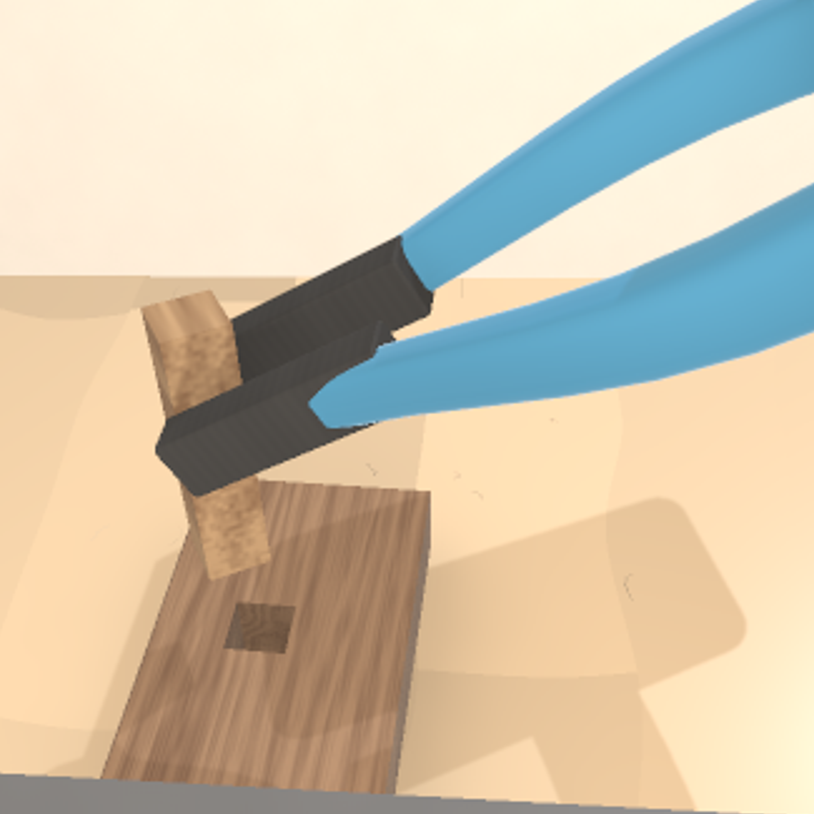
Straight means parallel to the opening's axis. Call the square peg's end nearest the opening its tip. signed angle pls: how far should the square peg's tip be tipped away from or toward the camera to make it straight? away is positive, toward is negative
+3°
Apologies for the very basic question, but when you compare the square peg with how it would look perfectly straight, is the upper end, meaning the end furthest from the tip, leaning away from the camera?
Yes
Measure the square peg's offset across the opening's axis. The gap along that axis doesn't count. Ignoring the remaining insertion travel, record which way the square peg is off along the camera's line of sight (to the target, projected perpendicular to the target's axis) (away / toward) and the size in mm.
Away, 2.7 mm
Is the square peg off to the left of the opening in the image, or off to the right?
It's off to the left.
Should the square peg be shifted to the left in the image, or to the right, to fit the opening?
It should be shifted to the right.
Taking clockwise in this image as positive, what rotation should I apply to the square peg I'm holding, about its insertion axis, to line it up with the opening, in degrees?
+31°
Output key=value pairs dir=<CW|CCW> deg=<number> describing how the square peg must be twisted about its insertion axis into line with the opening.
dir=CW deg=31
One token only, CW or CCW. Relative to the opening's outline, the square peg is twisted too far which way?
CCW
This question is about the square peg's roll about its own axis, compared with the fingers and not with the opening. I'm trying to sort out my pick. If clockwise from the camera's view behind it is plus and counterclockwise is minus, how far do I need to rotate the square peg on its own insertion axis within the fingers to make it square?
31°
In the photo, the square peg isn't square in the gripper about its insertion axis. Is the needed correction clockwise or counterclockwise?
Clockwise
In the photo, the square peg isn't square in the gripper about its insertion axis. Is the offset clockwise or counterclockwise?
Counterclockwise
